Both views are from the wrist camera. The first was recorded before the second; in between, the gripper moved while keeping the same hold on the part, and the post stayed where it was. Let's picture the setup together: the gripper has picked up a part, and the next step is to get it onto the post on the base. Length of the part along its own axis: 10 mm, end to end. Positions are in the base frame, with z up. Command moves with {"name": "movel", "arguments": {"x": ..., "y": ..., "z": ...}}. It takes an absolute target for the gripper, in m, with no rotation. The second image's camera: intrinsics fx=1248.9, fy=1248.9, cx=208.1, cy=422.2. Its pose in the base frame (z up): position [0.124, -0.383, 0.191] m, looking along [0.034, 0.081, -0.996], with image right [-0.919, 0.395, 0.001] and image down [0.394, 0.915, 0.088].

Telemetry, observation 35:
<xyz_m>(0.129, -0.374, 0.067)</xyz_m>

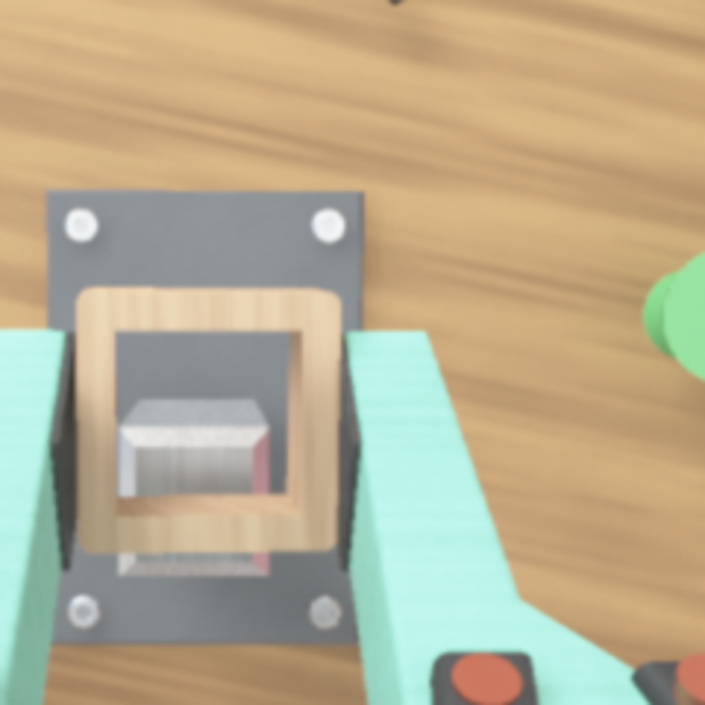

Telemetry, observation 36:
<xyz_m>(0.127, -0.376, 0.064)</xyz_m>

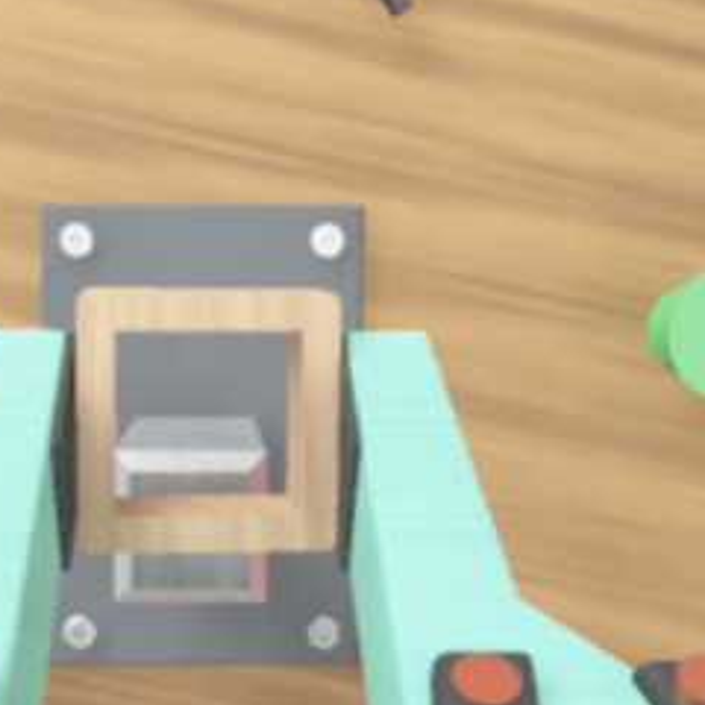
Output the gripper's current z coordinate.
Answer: 0.064 m

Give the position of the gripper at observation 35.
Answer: (0.129, -0.374, 0.067)
